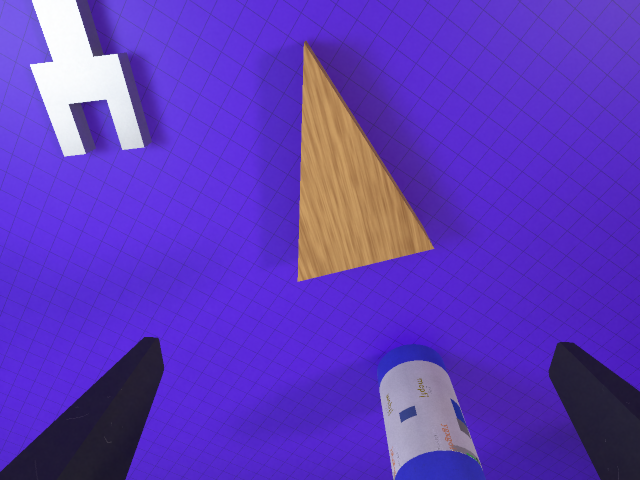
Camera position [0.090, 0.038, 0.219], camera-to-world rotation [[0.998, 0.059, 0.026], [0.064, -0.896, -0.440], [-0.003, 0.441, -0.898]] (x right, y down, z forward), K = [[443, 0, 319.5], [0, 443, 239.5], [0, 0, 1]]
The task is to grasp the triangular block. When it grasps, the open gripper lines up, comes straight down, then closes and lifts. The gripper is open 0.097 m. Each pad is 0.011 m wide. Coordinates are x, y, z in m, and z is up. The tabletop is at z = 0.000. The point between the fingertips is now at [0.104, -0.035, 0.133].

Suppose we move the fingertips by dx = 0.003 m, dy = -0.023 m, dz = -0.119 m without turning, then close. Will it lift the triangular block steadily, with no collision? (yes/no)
yes

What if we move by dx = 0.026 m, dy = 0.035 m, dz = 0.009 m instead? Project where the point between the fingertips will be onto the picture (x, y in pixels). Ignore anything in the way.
[509, 254]
